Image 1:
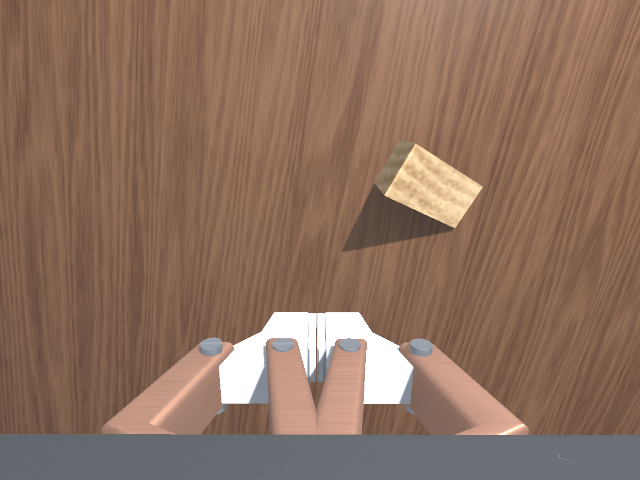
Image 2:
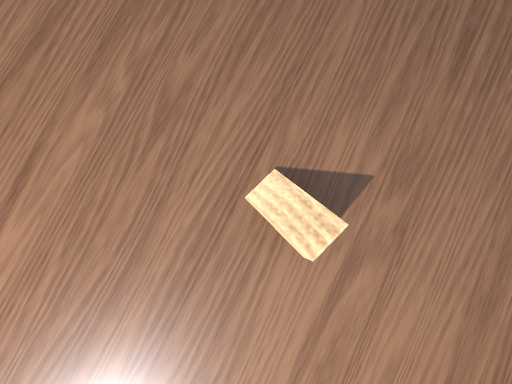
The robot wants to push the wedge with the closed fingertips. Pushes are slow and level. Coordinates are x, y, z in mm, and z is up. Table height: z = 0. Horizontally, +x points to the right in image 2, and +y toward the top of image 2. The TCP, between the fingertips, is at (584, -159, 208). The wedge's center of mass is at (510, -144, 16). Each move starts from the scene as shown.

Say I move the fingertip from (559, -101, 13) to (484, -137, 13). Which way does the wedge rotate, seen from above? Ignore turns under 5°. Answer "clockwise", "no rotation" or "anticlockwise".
anticlockwise

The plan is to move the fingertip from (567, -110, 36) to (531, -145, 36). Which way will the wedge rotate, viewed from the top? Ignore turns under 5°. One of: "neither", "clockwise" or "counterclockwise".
clockwise

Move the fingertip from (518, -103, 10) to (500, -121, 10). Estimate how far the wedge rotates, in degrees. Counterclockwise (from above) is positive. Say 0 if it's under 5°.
21

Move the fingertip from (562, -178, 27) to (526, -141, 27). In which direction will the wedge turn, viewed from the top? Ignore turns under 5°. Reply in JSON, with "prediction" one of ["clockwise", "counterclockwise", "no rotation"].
{"prediction": "counterclockwise"}

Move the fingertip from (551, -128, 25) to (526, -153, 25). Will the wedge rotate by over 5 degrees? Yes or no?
Yes

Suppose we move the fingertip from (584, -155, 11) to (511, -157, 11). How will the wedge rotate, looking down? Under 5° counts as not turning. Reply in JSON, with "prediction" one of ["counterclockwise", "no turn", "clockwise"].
{"prediction": "clockwise"}
